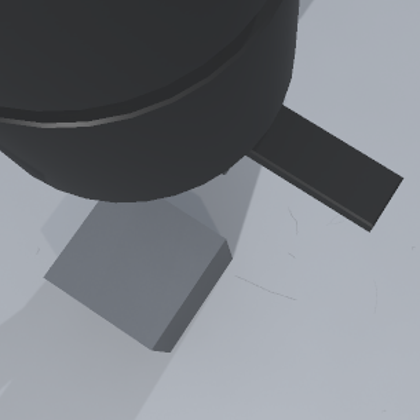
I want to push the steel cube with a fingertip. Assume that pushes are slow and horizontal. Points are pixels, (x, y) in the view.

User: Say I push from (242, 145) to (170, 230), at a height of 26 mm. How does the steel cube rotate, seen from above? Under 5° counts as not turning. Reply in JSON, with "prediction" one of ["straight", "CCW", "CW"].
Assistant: {"prediction": "straight"}
